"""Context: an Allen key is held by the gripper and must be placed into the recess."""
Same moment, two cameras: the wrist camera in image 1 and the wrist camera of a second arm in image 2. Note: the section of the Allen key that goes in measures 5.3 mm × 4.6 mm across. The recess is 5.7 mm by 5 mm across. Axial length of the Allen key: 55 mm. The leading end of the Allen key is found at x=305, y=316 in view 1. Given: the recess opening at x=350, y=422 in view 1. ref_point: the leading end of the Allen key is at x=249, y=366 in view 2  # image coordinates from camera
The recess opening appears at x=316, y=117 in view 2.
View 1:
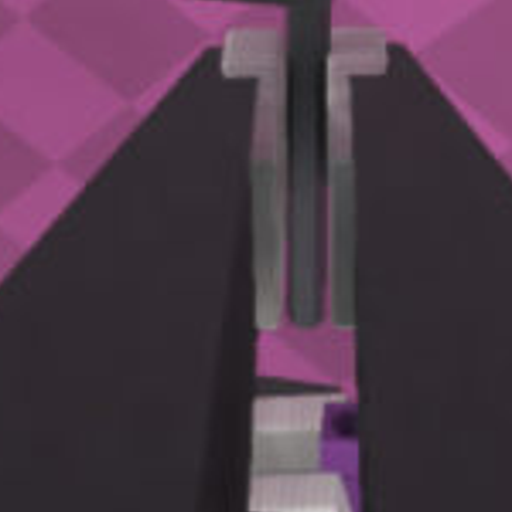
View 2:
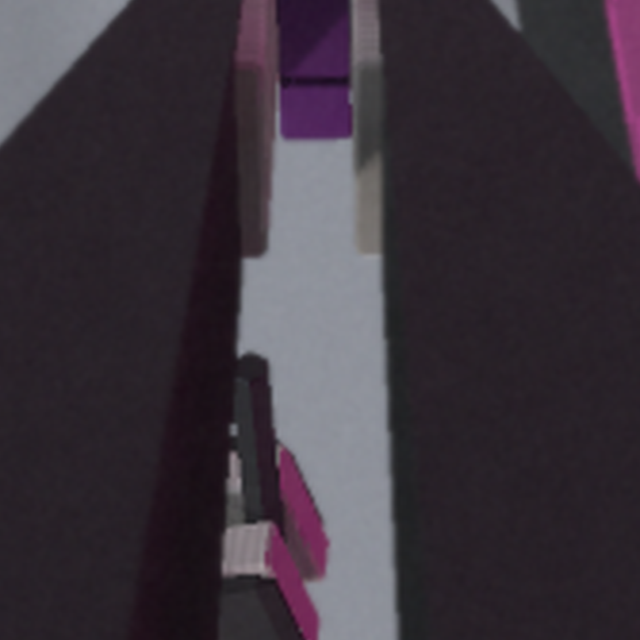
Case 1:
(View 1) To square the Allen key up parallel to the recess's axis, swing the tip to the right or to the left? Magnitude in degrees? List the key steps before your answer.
Tip at x=305, y=316
50 mm back along its center line: x=307, y=5
If it were straight, that would be at x=295, y=13
The difference has a component of 11.8 px to the right
At about 9.04 px/mm, that's 11.8 / 9.04 = 1.3 mm
Its rear end leans asin(1.3 / 50) = 1° that way, so its tip points to the left
So: 1 deg right

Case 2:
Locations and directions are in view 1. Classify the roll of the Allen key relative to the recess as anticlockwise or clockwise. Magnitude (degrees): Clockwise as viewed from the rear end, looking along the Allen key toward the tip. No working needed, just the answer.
3 deg clockwise

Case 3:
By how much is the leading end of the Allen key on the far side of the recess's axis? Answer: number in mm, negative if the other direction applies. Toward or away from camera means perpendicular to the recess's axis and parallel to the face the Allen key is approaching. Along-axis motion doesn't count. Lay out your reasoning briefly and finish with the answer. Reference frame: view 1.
View 1: tip at x=305, y=316, recess at x=350, y=422
View 2: tip at x=249, y=366, recess at x=316, y=117
Let g be the gap along the axis, d the offset away from view 1's camera, and s the offset to the right in view 1
s ≈ -5.8 mm
In view 1 it looks 13.3 mm out along the axis: 0.61 g + 0.8 d + 0.02 s = 13.3
In view 2 it looks -8.6 mm across the axis (right is positive): 0.99 d + 0.12 s = -8.6
Solving: g = 32.5 mm, d = -8.0 mm
So: -8.0

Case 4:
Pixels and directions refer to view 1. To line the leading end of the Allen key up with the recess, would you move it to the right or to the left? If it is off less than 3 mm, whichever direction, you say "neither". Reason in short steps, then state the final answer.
Tip at x=305, y=316, recess at x=350, y=422
Gap along the axis ≈ 32.4 mm
Pushed straight in, it lands at x=311, y=468
Its miss has a component of 40.0 px to the left
Scale that way ≈ 6.91 px/mm
Offset = 40.0 / 6.91 = 5.8 mm
So: right

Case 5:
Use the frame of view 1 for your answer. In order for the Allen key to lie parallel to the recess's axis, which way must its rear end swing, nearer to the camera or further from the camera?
nearer
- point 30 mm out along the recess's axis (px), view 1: x=349, y=283
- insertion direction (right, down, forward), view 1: [0.01, 0.80, 0.60]
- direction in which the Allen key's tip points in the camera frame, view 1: [-0.01, 0.82, 0.57]
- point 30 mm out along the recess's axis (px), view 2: x=320, y=319
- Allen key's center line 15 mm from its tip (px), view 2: x=257, y=454
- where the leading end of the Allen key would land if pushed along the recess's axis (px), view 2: x=238, y=147
